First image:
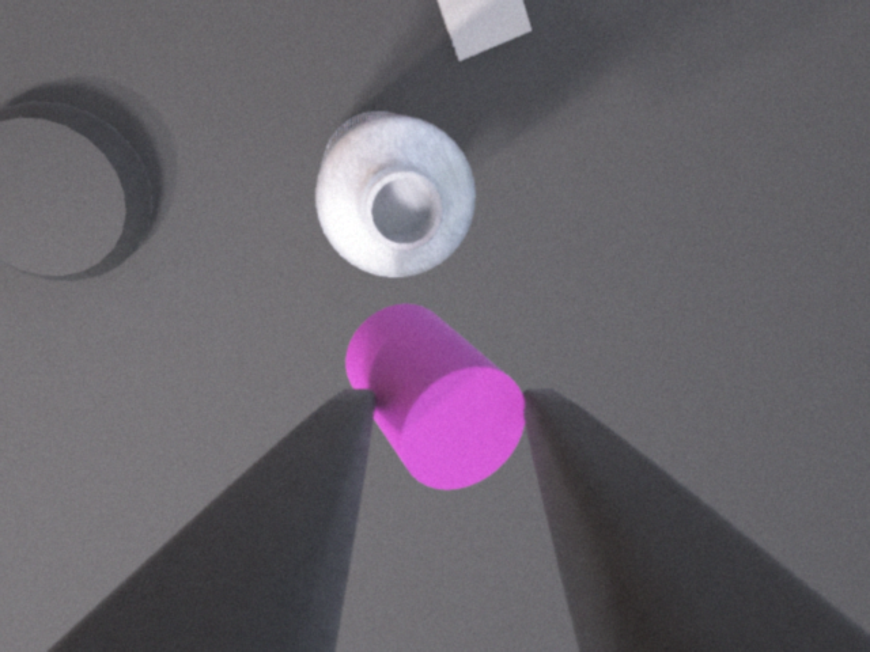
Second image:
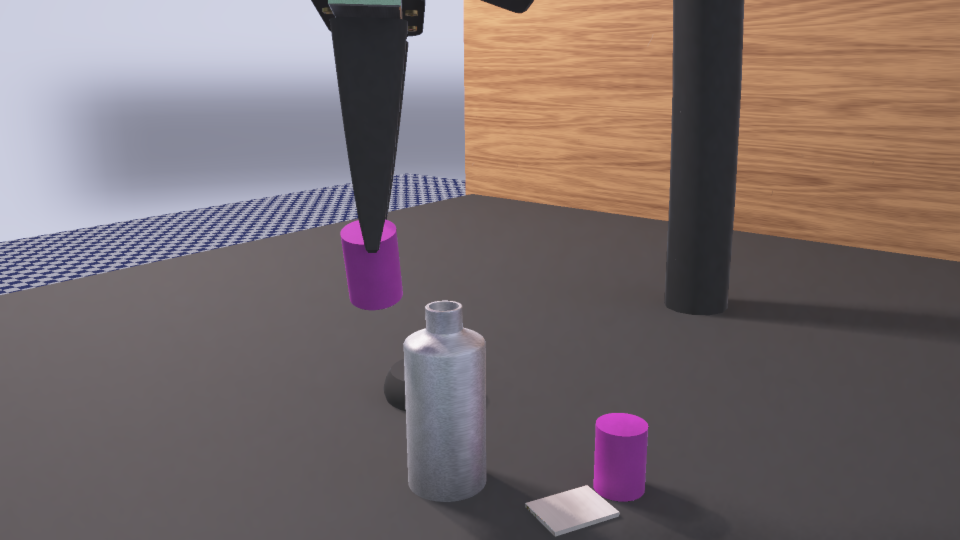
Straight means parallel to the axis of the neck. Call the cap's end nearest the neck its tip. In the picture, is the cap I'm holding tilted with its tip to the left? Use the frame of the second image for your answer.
No
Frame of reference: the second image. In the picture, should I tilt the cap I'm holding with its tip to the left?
Yes
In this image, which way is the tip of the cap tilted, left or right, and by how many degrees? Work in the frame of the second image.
Right, 3.2 degrees
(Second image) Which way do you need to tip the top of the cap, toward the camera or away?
away
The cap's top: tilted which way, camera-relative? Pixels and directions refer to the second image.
Toward the camera.
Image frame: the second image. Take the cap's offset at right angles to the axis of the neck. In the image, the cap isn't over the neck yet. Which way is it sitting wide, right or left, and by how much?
Left, 29 mm
